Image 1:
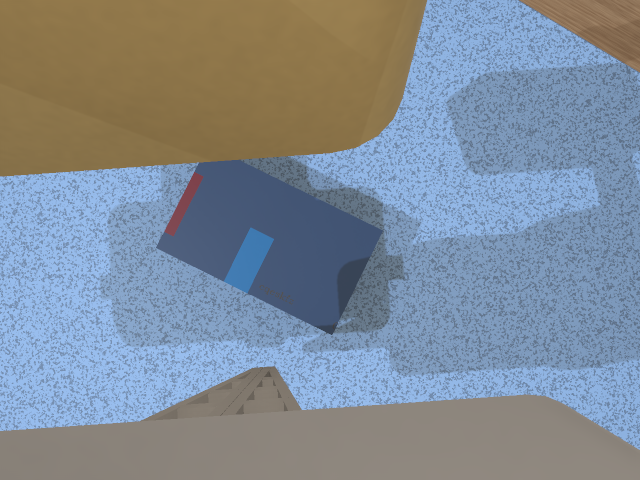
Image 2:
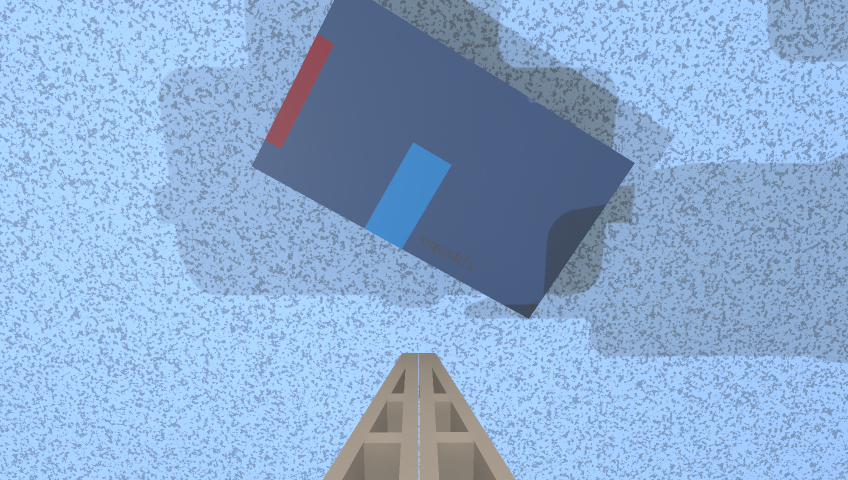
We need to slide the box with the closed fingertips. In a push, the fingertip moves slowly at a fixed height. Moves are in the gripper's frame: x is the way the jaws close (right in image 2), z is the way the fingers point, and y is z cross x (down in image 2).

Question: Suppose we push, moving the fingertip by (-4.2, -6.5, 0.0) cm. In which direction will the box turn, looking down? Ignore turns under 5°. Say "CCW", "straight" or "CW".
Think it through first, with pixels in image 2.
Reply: The push goes from (418, 359) to (249, 124).
In image 2, it goes mostly up.
The center of mass is at (441, 157). Projected to the push's height, it's at (443, 162).
The push's line passes left of the center of mass.
Pushing up, left of the center of mass, turns it clockwise.
Answer: CW
